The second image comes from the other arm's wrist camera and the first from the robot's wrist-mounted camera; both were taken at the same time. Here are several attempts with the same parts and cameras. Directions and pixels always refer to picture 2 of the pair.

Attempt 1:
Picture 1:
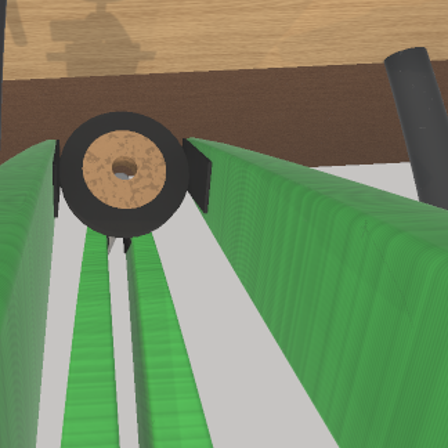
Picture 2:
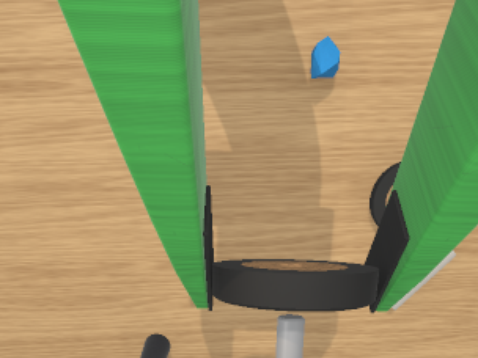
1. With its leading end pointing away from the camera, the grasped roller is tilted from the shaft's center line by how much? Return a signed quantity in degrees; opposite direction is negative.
0

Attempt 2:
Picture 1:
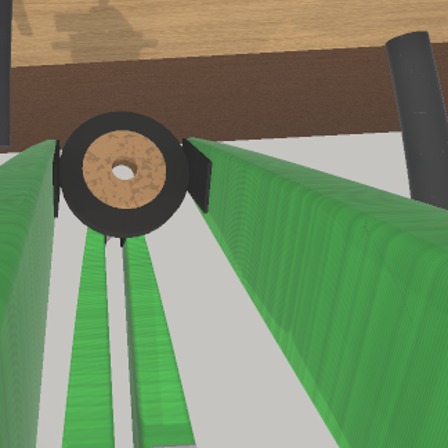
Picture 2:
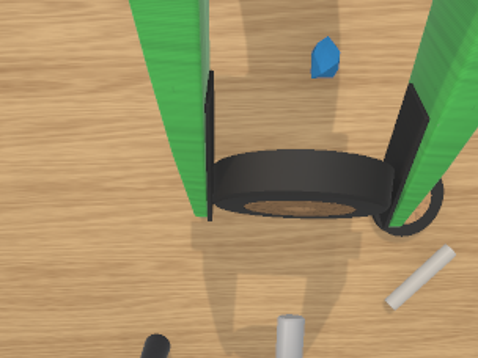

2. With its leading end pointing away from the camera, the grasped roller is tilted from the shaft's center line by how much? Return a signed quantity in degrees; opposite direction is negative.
-5
